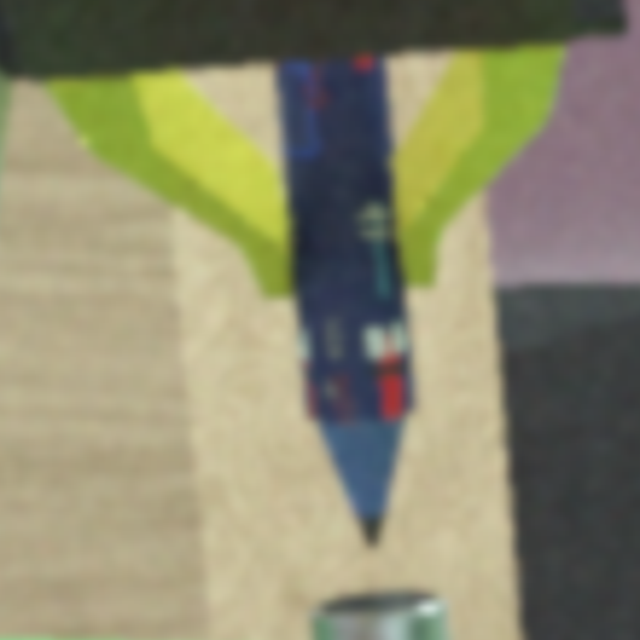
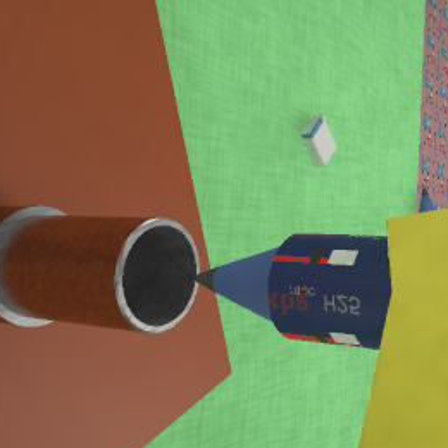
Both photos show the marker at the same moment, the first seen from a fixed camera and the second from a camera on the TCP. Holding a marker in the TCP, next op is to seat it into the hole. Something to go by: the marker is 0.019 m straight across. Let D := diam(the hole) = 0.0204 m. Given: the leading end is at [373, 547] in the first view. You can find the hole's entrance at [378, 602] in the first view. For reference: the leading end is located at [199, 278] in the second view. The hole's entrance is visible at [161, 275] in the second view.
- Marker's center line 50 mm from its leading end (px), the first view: [347, 254]
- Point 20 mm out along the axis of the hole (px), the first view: [367, 487]
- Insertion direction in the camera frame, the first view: [0.07, 0.97, 0.25]
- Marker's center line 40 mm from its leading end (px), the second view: [383, 292]
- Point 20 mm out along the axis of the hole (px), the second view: [241, 281]
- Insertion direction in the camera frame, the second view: [-0.89, -0.01, 0.46]
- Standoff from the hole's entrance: 10 mm
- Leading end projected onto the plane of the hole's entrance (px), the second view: [161, 275]
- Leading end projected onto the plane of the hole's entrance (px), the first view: [378, 602]
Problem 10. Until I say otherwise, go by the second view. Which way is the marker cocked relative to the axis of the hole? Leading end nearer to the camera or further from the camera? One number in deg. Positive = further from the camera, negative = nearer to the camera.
0
